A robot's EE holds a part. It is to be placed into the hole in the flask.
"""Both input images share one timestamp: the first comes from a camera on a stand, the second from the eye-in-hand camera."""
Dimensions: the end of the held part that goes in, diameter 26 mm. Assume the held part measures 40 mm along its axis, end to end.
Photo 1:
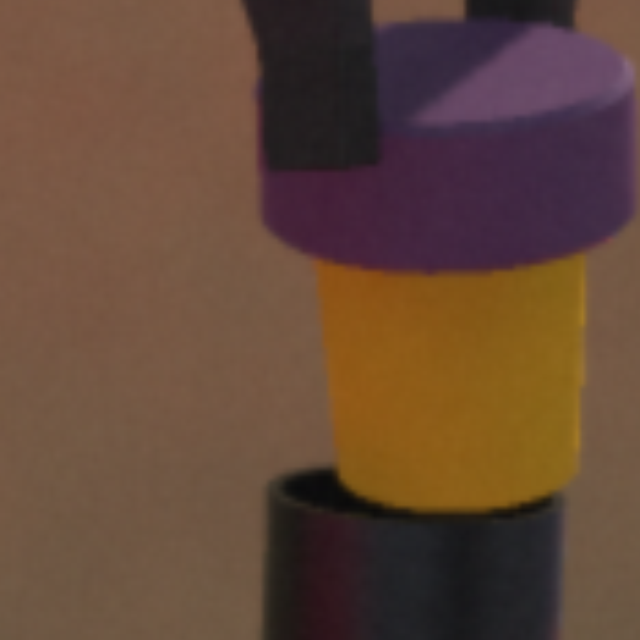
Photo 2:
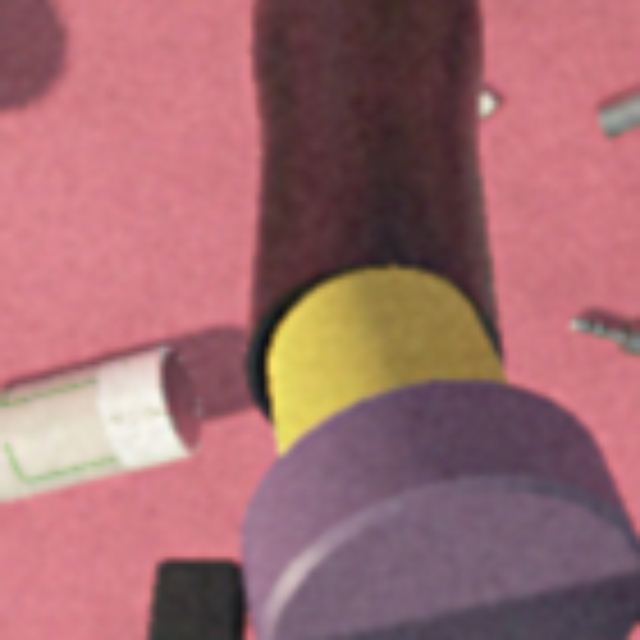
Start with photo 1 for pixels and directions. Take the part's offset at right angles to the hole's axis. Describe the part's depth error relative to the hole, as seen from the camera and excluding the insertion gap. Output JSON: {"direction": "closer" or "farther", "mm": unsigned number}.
{"direction": "closer", "mm": 2.2}

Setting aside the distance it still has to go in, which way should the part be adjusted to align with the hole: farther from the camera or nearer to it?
Farther

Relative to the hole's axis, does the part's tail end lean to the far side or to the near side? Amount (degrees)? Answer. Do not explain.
Near side, 9°

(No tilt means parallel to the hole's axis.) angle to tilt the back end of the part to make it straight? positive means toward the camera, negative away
-9°

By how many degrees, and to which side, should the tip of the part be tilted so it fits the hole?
4° to the left

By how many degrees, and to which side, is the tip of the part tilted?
4° to the right

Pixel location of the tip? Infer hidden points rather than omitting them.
(457,467)

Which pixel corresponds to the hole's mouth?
(416,492)

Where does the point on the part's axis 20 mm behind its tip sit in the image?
(451,269)

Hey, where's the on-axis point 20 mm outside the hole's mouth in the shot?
(424,286)

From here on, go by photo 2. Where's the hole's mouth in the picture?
(375,371)

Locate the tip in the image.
(376,358)

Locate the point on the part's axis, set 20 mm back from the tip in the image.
(414,482)

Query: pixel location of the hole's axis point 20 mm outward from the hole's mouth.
(377,497)

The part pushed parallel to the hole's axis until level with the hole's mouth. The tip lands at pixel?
(376,340)

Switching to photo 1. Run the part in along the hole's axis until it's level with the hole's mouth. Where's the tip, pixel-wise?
(456,499)

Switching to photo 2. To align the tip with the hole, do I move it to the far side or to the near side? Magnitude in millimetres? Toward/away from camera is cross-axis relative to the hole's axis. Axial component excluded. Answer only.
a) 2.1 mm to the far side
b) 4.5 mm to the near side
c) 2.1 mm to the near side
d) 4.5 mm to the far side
d

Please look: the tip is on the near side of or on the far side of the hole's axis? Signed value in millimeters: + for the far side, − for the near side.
-4.5
